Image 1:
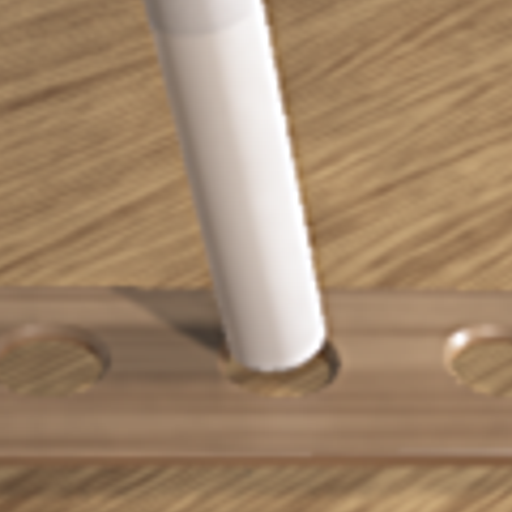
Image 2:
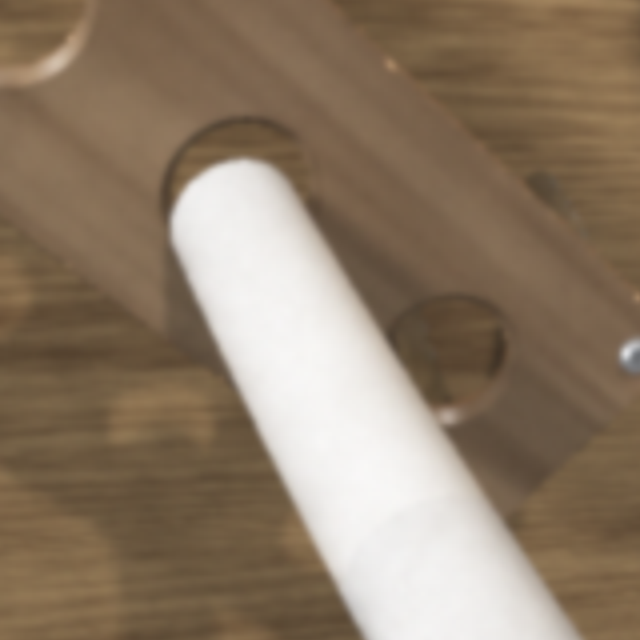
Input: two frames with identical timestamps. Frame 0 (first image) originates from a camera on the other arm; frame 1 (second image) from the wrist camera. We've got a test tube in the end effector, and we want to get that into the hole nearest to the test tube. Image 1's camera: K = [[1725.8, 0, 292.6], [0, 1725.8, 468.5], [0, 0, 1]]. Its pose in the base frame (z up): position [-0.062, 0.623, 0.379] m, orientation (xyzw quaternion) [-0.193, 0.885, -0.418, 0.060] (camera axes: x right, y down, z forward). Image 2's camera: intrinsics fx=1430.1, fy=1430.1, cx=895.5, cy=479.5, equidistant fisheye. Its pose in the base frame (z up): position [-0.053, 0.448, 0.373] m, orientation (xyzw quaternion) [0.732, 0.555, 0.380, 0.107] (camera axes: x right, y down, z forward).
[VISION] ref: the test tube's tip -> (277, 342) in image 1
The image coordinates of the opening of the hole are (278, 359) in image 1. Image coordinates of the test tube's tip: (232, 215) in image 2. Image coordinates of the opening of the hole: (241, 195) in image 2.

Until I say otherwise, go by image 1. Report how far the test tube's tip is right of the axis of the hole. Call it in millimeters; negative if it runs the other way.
-0.4
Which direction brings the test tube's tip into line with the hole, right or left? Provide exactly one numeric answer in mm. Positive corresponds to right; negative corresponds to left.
0.4
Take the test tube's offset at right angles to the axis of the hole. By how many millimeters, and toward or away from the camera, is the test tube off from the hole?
1.9 mm away from the camera.
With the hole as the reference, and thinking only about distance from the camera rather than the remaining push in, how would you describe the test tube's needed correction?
Closer to the camera
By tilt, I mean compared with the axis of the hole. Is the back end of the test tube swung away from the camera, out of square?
No
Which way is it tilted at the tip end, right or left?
right
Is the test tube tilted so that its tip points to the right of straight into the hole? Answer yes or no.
yes
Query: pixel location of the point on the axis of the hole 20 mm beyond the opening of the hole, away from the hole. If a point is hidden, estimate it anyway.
(285, 243)
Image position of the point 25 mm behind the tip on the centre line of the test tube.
(247, 205)
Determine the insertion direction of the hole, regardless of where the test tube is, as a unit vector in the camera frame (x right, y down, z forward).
[-0.06, 0.76, 0.64]
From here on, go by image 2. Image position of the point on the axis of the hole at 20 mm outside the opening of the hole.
(254, 282)
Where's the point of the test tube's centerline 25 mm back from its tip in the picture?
(301, 346)
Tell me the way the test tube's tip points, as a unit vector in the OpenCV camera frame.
[-0.59, -0.62, 0.52]
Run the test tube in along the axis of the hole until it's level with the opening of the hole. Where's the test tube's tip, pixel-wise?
(231, 208)
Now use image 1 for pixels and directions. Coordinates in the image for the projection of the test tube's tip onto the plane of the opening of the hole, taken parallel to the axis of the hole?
(276, 351)
